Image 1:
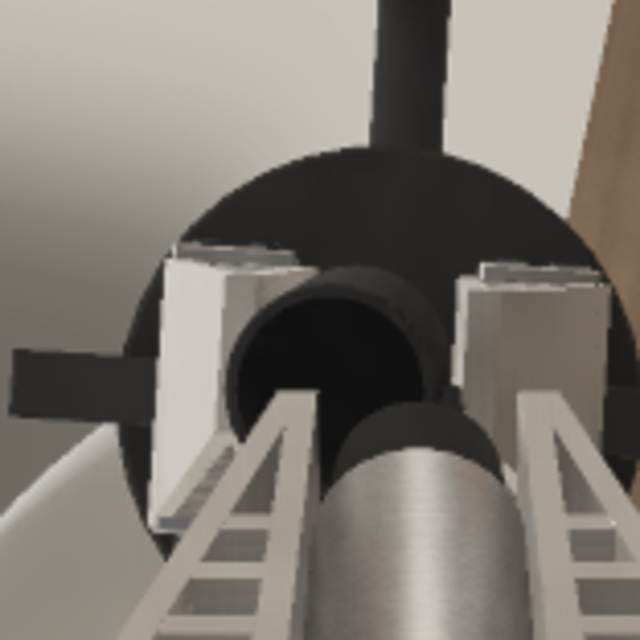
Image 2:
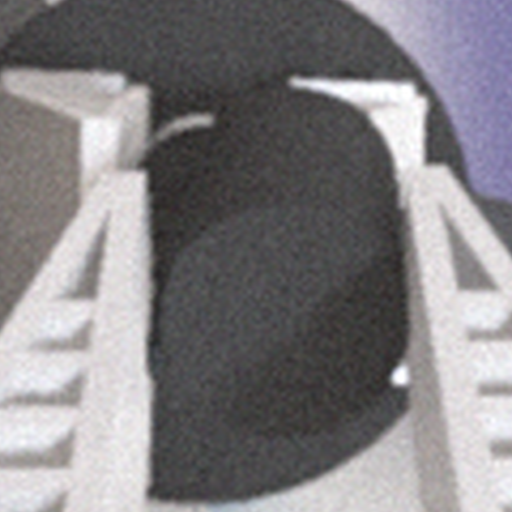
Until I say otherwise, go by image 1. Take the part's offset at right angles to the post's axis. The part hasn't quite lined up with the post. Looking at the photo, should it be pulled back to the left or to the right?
It should be pulled back to the right.

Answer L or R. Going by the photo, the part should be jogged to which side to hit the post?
R

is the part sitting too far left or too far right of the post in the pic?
too far left

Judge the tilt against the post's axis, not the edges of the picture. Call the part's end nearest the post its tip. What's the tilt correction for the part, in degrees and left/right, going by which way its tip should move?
3° right

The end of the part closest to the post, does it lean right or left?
It leans left.

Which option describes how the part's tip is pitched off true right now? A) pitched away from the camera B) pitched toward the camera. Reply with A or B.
B

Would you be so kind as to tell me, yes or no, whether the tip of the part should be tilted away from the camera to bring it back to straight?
Yes

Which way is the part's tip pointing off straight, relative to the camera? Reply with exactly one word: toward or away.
toward
